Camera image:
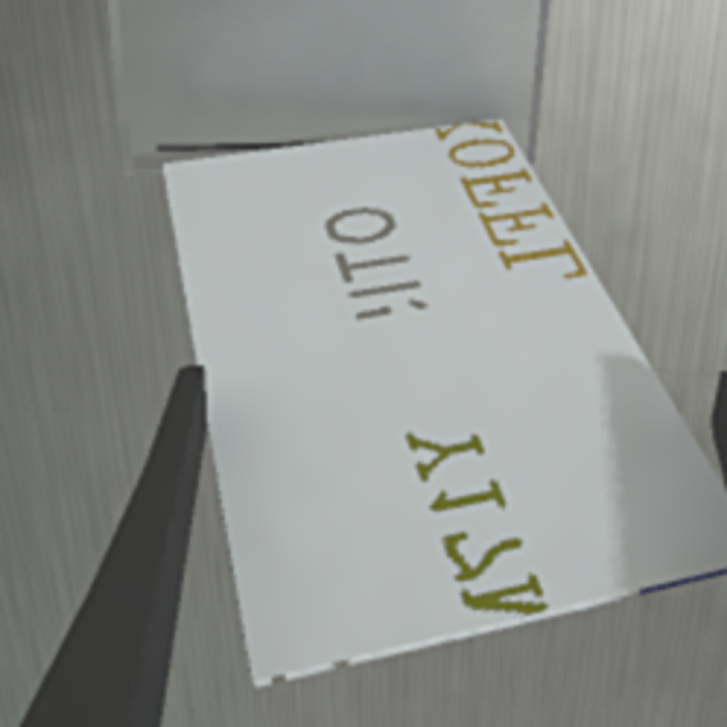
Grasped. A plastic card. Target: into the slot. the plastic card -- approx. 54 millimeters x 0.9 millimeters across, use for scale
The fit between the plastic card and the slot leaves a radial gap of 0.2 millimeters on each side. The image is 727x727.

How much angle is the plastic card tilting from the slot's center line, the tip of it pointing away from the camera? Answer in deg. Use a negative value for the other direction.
1
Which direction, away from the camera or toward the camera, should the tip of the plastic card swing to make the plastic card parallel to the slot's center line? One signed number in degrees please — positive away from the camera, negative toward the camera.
-1
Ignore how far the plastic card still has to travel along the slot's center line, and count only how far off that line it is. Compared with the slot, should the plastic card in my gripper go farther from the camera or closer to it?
It should go farther from the camera.
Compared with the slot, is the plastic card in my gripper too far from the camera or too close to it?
It's too close to the camera.
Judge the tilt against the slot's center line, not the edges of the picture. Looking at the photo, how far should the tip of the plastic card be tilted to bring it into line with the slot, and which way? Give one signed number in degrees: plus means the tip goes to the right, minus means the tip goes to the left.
11°
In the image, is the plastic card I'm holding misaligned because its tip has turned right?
No
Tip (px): (337, 142)
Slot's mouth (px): (326, 145)
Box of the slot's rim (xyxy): [162, 138, 488, 151]
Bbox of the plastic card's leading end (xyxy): [172, 119, 492, 166]
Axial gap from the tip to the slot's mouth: 5.3 mm
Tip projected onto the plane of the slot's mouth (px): (337, 123)
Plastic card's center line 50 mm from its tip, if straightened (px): (346, 379)
